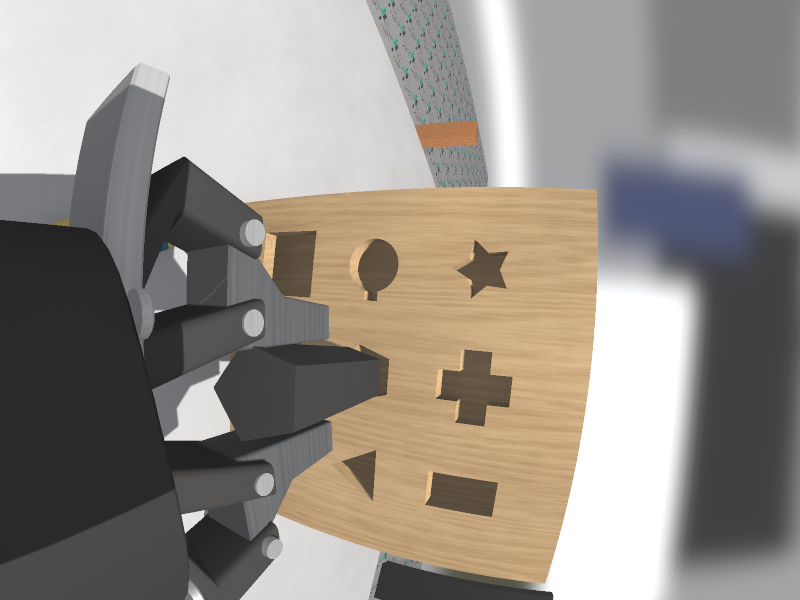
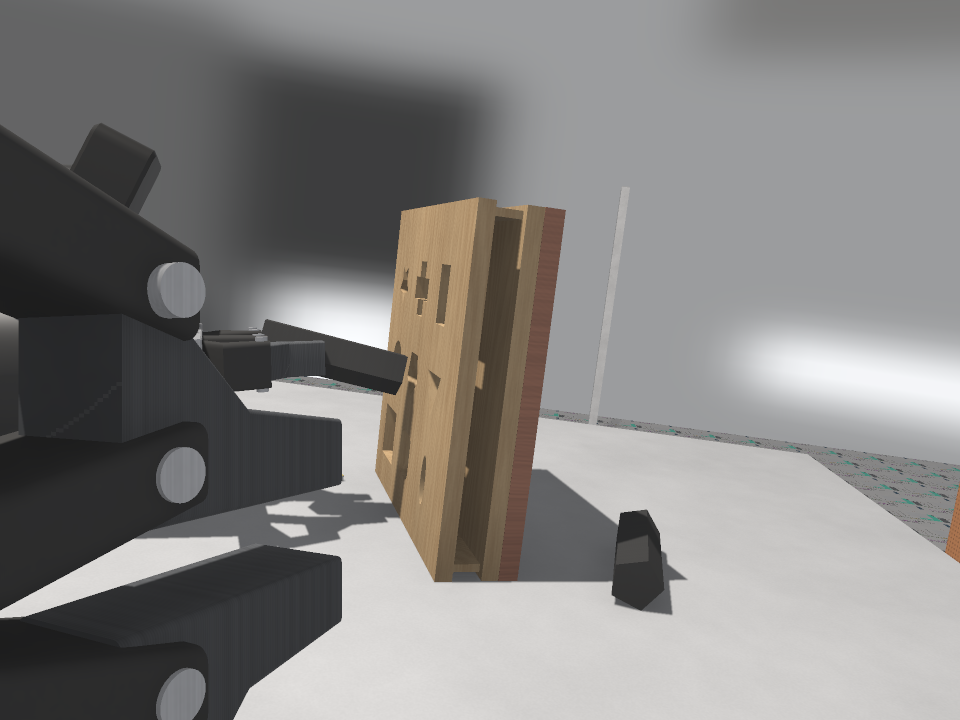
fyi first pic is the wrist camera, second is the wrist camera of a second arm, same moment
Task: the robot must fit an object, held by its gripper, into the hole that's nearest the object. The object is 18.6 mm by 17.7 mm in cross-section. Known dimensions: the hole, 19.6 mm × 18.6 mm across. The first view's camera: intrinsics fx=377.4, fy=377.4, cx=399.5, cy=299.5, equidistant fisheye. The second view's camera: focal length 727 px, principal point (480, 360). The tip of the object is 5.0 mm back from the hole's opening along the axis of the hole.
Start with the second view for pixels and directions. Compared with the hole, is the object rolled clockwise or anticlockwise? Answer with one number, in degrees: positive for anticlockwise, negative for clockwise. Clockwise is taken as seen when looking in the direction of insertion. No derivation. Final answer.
3
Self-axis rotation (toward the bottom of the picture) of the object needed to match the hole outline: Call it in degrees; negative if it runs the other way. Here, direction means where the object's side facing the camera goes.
3
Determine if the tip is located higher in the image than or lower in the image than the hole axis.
lower
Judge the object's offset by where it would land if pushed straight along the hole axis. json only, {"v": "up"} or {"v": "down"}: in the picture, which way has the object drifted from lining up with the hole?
{"v": "down"}
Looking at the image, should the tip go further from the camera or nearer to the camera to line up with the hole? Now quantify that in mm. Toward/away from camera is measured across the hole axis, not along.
0 mm
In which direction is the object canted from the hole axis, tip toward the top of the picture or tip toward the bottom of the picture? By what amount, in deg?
down, 10 deg
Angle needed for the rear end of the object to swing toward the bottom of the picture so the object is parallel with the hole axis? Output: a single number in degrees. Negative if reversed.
10
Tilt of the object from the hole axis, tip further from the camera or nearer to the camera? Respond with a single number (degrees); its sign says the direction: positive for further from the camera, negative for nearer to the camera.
-4
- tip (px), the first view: (356, 375)
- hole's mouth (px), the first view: (365, 373)
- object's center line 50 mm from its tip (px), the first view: (282, 389)
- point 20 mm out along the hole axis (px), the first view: (334, 382)
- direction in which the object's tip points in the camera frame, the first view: [0.19, 0.13, 0.97]
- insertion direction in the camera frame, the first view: [0.36, 0.05, 0.93]
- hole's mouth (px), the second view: (412, 372)
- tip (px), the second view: (401, 373)
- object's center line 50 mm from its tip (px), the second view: (285, 344)
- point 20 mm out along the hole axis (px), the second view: (367, 369)
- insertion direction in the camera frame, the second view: [0.95, 0.07, 0.31]
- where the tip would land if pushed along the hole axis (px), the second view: (412, 374)
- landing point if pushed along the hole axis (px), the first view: (362, 373)
